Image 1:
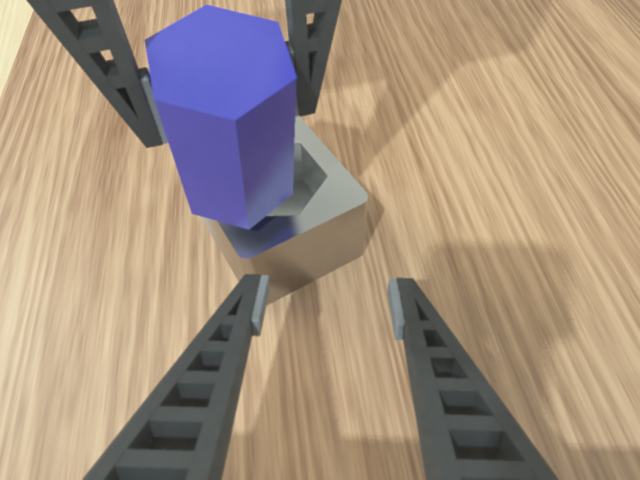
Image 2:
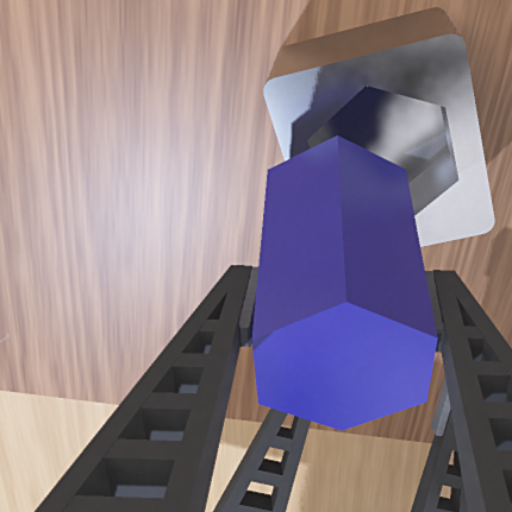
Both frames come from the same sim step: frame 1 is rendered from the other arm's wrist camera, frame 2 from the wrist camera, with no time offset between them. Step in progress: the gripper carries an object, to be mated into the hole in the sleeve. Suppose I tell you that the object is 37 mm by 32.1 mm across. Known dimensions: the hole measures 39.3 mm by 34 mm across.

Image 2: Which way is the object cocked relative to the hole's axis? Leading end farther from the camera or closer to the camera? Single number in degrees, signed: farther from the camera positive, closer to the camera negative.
-11

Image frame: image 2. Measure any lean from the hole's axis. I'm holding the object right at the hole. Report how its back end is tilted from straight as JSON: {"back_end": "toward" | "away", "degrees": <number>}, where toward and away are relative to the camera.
{"back_end": "away", "degrees": 11}

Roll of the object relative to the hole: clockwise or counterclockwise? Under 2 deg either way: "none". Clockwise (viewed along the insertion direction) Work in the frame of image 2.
clockwise

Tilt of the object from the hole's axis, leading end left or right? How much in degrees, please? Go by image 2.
left, 2 deg

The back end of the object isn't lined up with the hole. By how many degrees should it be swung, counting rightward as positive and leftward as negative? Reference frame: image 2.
-2°

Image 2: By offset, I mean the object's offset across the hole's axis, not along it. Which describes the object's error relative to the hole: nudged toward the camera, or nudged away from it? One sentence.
It's nudged away from the camera.
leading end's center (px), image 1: x=237, y=179
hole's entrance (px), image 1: x=271, y=177
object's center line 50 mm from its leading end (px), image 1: x=220, y=61
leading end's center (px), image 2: x=336, y=200
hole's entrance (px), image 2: x=384, y=160
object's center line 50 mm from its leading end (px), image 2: x=343, y=368
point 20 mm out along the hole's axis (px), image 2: x=388, y=196
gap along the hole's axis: 10 mm
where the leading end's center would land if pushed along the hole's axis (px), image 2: x=337, y=183
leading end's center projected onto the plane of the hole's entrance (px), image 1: x=242, y=199

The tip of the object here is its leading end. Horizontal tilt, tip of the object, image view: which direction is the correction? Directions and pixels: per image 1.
Right

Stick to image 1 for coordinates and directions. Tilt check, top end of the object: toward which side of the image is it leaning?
Right
